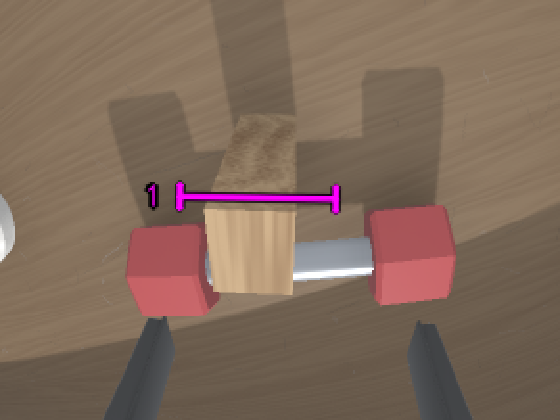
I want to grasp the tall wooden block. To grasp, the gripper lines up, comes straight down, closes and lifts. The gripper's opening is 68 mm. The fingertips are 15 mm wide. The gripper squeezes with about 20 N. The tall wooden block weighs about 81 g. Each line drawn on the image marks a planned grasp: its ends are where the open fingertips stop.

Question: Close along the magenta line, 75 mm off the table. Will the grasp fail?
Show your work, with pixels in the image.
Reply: Open fingertips: [180, 196] and [335, 199]
Way in: clear.
The fingers overlap it by 32 mm from their tips.
Width at the pads: 32 mm
Once gripped, the pads press on it head-on.
Weight: about 81 g
Center of mass: [261, 187], 7 mm horizontally from the middle of where it's gripped
The pads can hold that.
Answer: No.
